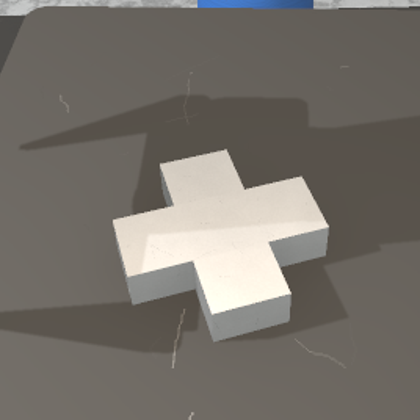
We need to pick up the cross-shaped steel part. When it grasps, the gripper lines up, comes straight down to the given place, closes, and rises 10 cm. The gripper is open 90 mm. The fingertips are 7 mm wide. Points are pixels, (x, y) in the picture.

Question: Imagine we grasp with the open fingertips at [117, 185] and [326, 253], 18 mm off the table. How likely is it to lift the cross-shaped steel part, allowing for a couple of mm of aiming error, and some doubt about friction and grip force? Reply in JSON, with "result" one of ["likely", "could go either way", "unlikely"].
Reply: {"result": "could go either way"}
